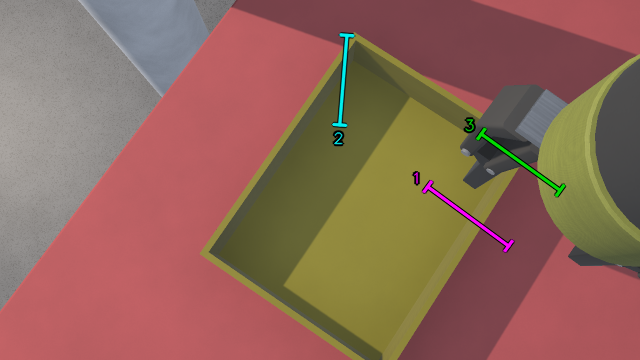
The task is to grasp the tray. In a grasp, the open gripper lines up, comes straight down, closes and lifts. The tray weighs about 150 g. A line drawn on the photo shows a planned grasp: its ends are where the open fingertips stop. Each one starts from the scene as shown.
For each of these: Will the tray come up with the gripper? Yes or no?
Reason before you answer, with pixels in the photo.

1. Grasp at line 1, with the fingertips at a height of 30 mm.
Open fingertips: (427, 186) and (508, 245)
Way in: clear.
The fingers overlap it by 12 mm from their tips.
Width at the pads: 5 mm
Once gripped, the pads press on it head-on.
Weight: about 150 g
Center of mass: (365, 204), 71 mm horizontally from the middle of where it's gripped
The pads can hold that.
Answer: Yes

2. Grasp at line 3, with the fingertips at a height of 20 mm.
Open fingertips: (481, 133) and (560, 190)
Way in: a finger hits the tray at (477, 117).
Answer: No
